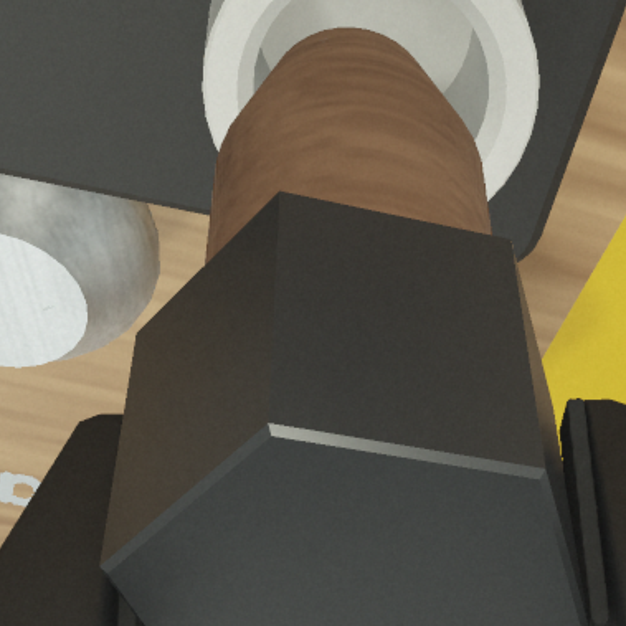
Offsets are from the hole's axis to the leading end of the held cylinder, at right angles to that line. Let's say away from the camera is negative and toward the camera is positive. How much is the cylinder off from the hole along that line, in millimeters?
+2.8 mm
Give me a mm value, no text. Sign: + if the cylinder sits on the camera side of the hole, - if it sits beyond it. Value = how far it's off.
2.8
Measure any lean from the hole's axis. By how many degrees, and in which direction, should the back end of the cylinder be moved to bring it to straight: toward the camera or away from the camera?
4°, toward the camera
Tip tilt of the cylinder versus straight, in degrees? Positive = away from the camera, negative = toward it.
-4°
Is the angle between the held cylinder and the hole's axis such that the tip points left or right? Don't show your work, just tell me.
right
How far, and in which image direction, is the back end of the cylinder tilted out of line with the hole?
2° to the left
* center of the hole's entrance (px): (372, 100)
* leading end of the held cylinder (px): (349, 109)
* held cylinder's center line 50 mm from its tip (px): (354, 453)
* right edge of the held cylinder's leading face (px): (432, 104)
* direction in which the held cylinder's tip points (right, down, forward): [-0.05, -0.77, 0.64]
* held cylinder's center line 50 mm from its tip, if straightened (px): (370, 418)
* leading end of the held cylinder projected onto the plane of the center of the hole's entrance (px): (347, 76)
